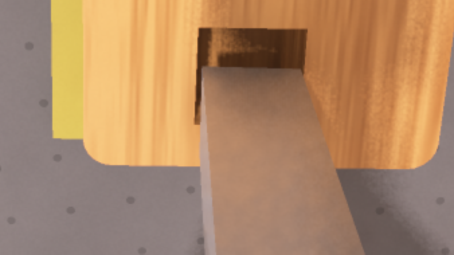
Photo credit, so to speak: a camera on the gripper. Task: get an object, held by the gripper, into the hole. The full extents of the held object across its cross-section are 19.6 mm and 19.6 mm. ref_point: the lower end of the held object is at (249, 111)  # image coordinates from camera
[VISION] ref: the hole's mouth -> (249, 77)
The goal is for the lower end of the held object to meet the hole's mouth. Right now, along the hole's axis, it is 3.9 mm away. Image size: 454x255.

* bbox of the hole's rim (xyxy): [194, 27, 307, 126]
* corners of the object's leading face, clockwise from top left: (202, 65), (300, 68), (294, 154), (199, 152)
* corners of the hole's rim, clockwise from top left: (198, 27), (307, 29), (299, 126), (194, 124)
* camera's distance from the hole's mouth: 15.6 cm
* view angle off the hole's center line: 30°
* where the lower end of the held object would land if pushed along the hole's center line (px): (246, 100)
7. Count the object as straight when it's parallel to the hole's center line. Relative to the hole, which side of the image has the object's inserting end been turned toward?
Right
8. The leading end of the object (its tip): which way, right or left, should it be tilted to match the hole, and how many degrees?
Left, 2°
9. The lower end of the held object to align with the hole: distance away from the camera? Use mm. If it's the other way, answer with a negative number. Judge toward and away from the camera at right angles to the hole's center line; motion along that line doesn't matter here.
-5.0
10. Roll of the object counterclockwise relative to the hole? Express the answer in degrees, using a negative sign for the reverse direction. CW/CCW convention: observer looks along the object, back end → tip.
+1
